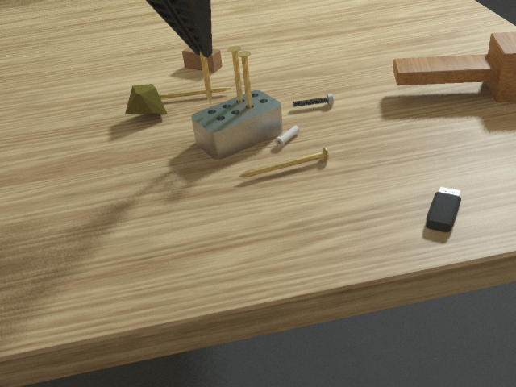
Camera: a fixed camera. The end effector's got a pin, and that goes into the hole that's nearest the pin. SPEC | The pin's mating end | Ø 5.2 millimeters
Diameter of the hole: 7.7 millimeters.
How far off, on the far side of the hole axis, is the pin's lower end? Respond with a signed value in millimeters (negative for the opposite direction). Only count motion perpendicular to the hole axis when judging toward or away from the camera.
0.6
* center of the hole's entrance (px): (211, 111)
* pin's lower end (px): (210, 103)
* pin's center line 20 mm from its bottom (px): (207, 83)
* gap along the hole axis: 7.9 mm
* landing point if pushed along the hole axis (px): (211, 111)
